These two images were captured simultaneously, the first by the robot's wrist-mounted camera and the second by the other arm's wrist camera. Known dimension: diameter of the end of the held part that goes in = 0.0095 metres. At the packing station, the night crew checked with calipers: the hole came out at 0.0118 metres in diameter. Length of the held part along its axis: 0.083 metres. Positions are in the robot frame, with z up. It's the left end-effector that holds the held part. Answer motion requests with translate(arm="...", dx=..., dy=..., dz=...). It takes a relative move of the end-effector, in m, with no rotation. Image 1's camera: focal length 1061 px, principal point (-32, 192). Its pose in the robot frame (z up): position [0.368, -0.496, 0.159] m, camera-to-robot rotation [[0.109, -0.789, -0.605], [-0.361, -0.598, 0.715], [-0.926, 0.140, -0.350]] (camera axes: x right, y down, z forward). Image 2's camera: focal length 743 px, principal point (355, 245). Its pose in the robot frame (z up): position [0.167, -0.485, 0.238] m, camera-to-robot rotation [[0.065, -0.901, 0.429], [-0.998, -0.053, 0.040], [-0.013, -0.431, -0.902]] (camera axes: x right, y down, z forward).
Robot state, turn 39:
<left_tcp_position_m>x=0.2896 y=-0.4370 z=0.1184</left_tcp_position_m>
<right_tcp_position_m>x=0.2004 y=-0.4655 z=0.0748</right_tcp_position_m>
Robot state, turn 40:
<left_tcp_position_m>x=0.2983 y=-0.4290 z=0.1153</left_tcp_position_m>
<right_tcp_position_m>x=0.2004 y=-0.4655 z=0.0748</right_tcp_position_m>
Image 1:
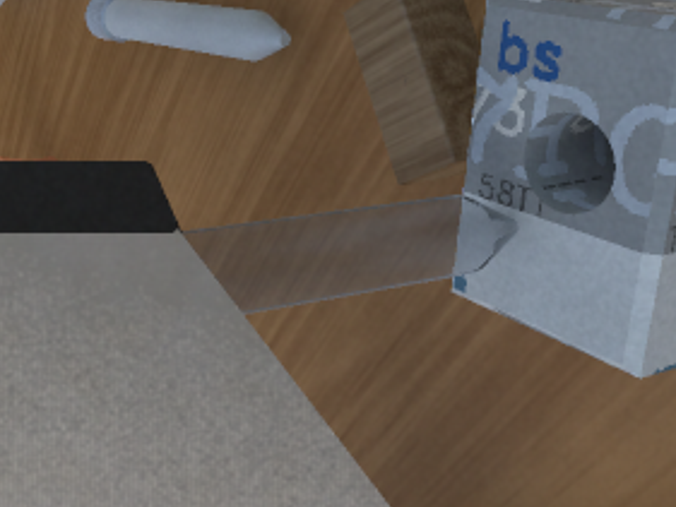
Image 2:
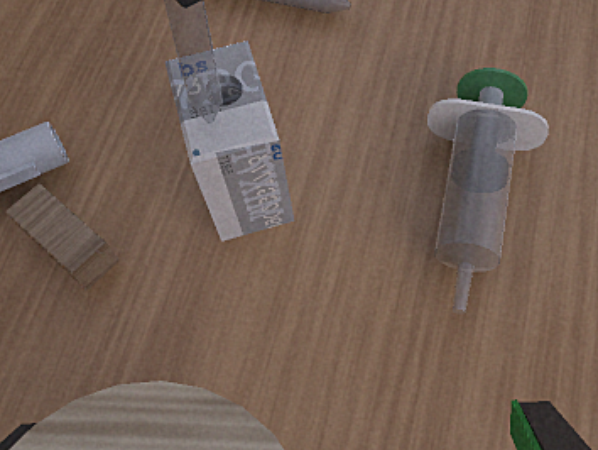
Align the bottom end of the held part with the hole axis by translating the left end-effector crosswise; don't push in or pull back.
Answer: translate(arm="left", dx=0.0113, dy=-0.0024, dz=0.0000)
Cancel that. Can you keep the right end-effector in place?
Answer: translate(arm="right", dx=0.0000, dy=0.0000, dz=0.0000)
